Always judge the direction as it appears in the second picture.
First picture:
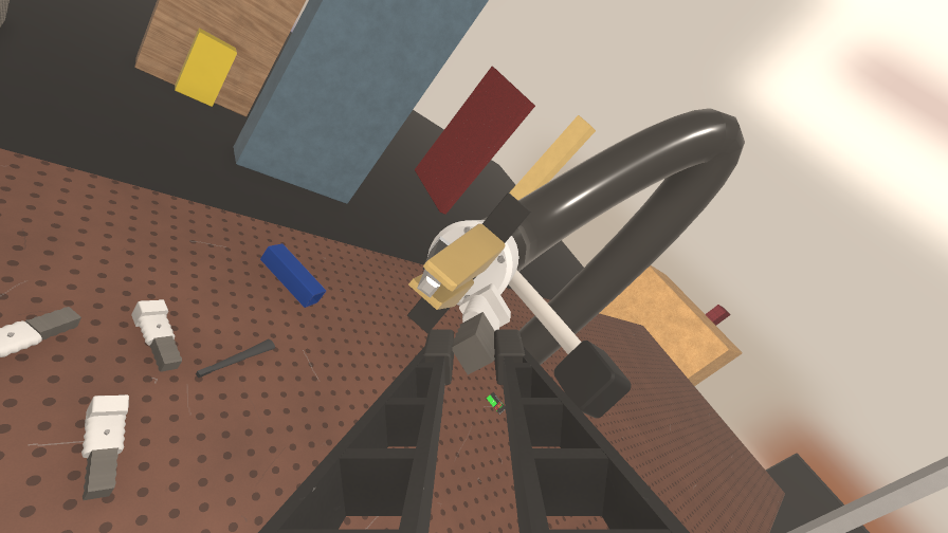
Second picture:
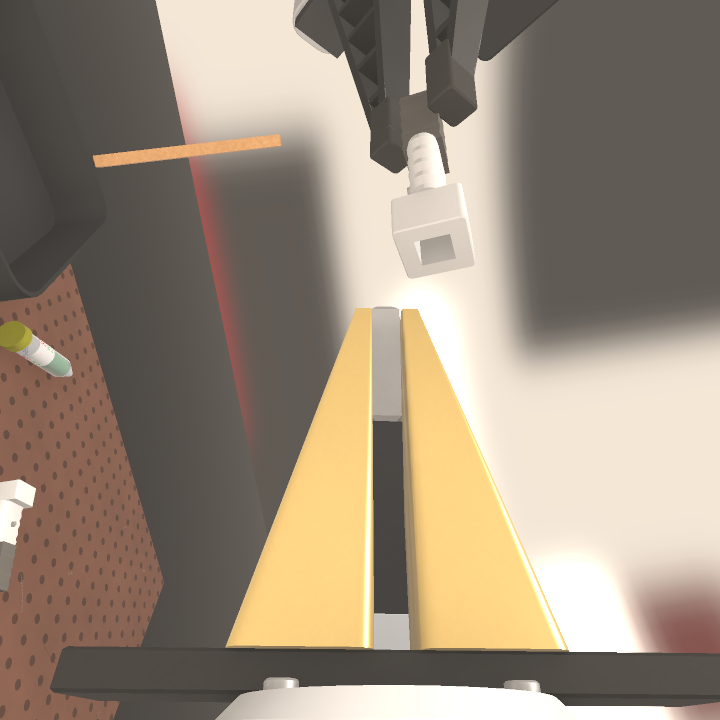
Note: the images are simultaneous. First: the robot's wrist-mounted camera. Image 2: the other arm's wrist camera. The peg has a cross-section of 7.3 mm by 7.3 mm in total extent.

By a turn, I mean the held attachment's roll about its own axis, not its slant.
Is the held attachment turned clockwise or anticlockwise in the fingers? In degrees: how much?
clockwise, 32°
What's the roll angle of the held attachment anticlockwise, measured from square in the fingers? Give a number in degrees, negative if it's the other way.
-32
